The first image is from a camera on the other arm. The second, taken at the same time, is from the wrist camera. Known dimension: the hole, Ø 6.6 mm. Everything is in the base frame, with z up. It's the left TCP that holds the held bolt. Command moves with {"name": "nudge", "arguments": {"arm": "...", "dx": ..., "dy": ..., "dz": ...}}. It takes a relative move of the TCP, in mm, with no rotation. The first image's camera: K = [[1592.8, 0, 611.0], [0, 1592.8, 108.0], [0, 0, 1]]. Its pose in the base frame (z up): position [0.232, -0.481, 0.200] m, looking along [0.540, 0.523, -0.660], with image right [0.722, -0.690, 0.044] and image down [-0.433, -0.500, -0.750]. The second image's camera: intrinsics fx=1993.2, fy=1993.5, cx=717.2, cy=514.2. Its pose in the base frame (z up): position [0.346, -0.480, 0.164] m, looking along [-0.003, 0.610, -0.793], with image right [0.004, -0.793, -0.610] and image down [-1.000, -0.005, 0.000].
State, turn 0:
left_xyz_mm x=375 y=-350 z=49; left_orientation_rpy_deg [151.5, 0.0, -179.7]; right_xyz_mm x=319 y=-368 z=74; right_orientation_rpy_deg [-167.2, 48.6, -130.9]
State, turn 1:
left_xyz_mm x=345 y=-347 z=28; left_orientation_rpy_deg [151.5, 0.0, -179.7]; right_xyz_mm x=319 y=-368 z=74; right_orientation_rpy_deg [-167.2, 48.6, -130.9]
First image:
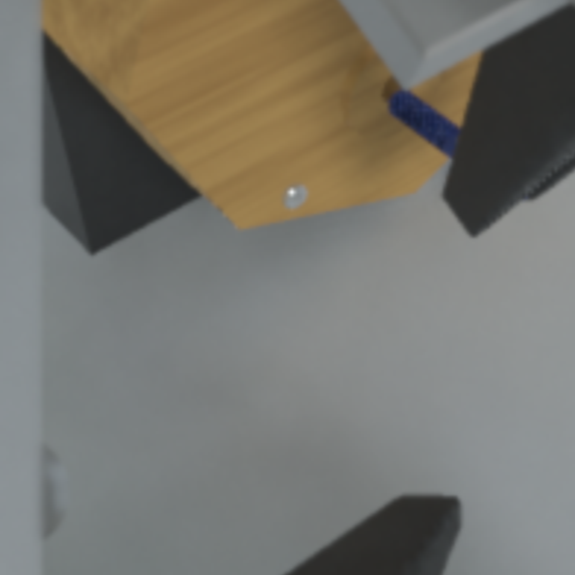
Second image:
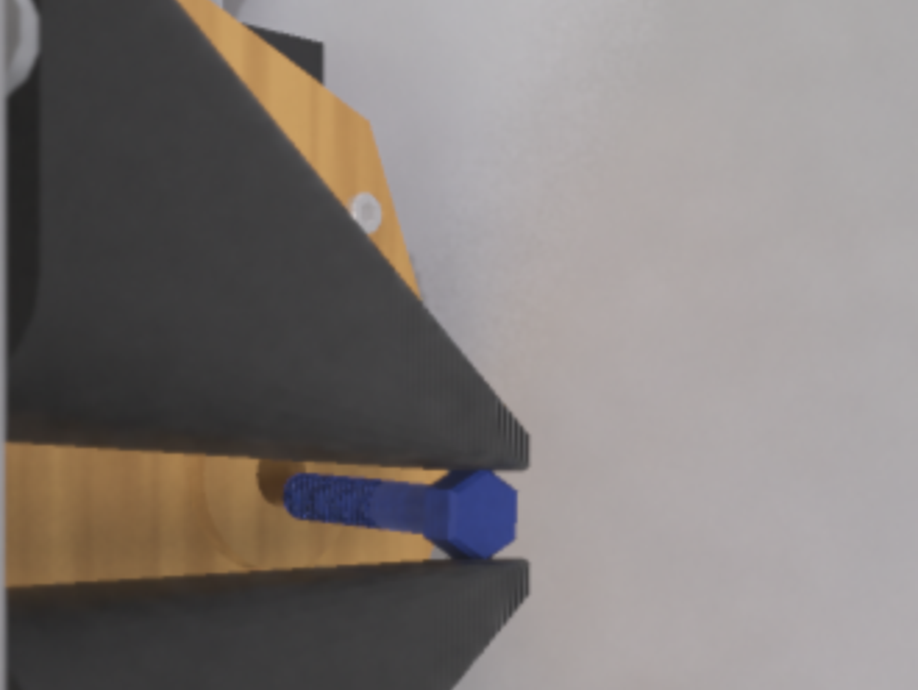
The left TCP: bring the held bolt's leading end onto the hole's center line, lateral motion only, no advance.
{"name": "nudge", "arguments": {"arm": "left", "dx": 2, "dy": 0, "dz": 0}}
